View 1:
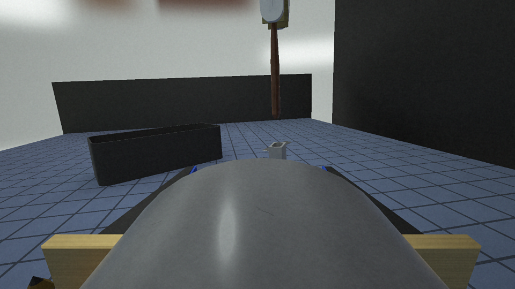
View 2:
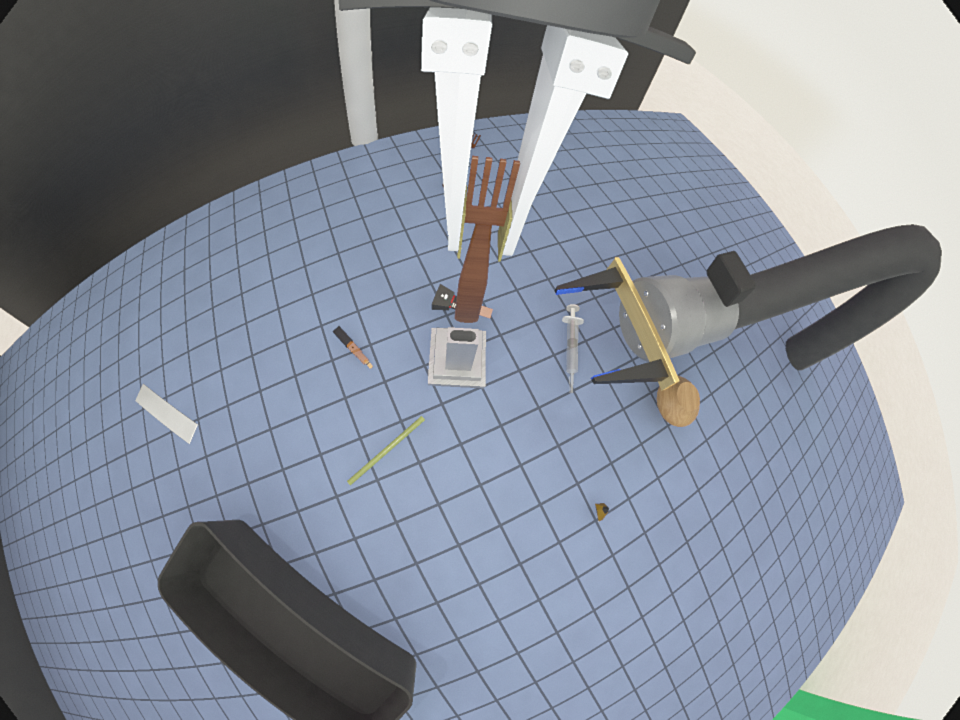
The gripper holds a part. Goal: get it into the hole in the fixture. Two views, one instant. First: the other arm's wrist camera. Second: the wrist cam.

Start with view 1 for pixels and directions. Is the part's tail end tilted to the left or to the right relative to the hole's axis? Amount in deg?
left, 0.1°
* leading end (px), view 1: [276, 117]
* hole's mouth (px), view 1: [277, 144]
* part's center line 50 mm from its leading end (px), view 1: [275, 63]
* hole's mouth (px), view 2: [463, 335]
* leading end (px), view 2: [466, 320]
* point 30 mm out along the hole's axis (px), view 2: [466, 317]
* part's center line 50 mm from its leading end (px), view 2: [473, 281]
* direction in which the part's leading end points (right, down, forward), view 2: [-0.11, 0.35, 0.93]
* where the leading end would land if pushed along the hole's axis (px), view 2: [463, 336]
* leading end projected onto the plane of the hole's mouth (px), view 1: [277, 144]
